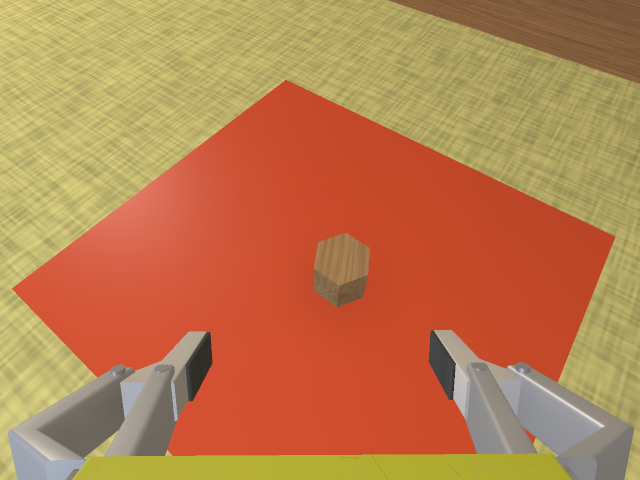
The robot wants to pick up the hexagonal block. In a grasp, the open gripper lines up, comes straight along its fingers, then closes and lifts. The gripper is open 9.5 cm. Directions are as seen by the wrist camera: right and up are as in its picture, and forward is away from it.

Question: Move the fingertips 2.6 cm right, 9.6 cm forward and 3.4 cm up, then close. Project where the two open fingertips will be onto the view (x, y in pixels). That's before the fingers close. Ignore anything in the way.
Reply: (289, 258) and (426, 257)

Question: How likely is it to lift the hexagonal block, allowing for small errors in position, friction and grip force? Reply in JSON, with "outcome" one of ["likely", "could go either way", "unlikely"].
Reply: {"outcome": "likely"}
